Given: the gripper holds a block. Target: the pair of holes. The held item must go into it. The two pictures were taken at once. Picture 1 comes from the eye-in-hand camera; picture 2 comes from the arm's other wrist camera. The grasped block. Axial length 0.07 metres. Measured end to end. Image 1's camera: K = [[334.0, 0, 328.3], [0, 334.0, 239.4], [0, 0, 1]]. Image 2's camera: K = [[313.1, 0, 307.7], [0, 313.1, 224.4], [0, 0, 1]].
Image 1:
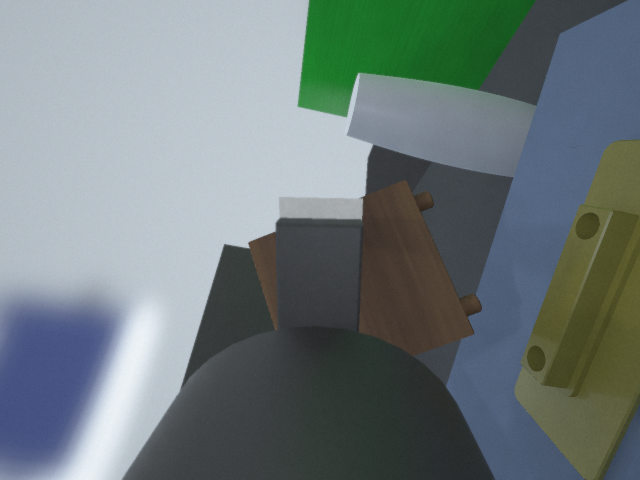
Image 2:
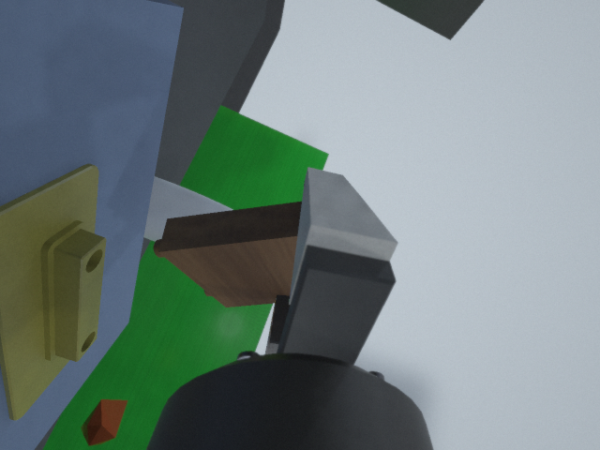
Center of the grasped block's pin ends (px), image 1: (453, 248)
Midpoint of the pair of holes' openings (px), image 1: (560, 295)
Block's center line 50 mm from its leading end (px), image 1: (324, 296)
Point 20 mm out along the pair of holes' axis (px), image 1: (493, 283)
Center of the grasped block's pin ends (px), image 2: (185, 271)
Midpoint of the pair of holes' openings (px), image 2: (91, 305)
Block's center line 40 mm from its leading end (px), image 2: (278, 261)
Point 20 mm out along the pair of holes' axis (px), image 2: (151, 325)
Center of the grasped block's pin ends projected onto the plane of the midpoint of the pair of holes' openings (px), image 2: (140, 254)
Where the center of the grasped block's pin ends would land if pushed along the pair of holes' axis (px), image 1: (502, 257)
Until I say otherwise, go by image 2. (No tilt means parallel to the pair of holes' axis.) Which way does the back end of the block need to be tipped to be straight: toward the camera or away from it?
The back end needs to be tipped away from the camera.
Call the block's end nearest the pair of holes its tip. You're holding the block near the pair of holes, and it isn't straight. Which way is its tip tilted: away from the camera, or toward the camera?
away
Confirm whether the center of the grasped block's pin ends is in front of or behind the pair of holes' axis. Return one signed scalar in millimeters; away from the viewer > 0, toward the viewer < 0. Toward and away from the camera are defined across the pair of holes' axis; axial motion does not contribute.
21
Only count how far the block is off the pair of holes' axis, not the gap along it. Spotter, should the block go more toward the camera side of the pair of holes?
Yes
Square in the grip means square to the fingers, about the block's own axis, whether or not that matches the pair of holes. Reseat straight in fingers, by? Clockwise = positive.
+26°
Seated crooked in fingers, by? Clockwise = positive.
-26°
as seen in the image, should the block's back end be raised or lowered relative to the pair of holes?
it should be lowered.
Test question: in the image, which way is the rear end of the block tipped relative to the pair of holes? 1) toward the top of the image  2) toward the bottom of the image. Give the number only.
1
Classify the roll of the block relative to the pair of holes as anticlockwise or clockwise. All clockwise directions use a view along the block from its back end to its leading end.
Anticlockwise
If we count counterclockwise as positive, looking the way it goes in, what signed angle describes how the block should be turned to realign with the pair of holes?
-26°
